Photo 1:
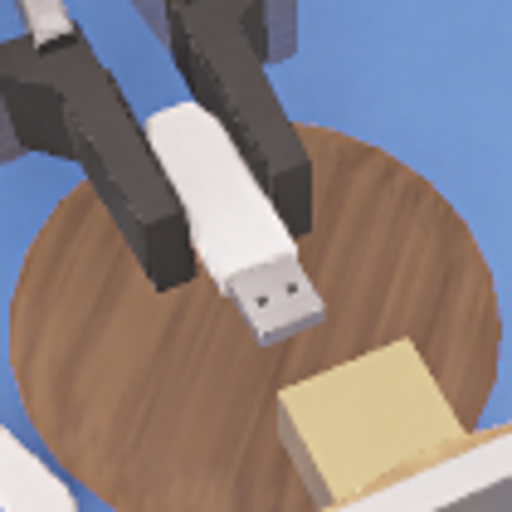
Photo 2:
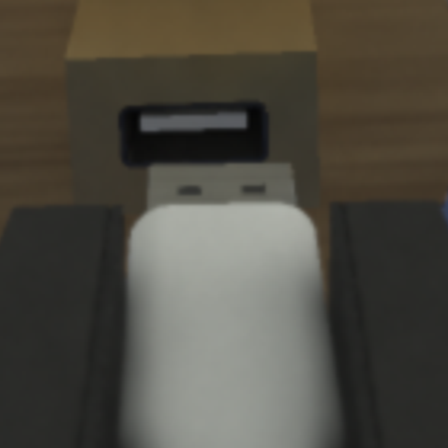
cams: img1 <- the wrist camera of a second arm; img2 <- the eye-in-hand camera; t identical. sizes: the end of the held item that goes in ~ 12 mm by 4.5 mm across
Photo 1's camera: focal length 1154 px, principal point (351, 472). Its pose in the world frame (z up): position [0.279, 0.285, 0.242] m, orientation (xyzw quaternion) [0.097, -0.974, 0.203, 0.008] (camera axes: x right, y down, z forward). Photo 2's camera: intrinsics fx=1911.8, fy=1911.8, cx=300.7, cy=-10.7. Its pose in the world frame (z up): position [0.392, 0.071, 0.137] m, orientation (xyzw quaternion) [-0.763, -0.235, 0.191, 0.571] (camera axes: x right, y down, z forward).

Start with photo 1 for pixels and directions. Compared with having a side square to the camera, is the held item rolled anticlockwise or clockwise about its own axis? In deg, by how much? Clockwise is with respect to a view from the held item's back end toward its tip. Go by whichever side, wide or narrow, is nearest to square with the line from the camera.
Unclear from this view: probably between 10° clockwise and 21° anticlockwise. I'd look again from closer, or from another side.
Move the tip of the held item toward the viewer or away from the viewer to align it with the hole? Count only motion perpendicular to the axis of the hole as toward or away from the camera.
Away
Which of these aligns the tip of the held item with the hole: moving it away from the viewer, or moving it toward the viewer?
Away
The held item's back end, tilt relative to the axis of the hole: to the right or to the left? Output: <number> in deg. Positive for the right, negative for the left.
-1
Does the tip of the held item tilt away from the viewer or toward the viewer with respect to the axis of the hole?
Toward
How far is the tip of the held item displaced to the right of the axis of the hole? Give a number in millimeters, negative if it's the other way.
-2.3
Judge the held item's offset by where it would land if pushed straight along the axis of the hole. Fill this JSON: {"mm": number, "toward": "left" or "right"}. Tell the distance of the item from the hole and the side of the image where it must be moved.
{"mm": 2.3, "toward": "right"}
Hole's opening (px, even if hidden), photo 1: (341, 386)
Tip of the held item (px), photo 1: (293, 328)
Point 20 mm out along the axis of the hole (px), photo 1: (288, 290)
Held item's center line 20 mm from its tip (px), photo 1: (240, 238)
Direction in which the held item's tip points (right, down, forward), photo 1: [0.47, 0.81, -0.36]
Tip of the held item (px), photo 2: (220, 187)
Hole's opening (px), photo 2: (194, 134)
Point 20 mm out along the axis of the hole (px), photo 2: (190, 220)
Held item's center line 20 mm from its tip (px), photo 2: (225, 295)
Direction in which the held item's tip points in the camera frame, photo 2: [-0.06, -0.30, 0.95]
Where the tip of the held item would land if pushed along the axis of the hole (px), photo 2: (220, 133)
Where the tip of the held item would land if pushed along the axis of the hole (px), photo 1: (328, 392)
